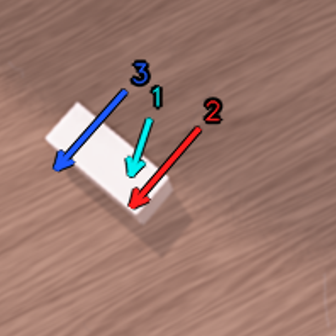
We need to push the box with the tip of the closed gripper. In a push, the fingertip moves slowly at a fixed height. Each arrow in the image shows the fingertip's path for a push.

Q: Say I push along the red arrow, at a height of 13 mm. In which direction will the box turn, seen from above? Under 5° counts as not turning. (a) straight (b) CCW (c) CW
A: c
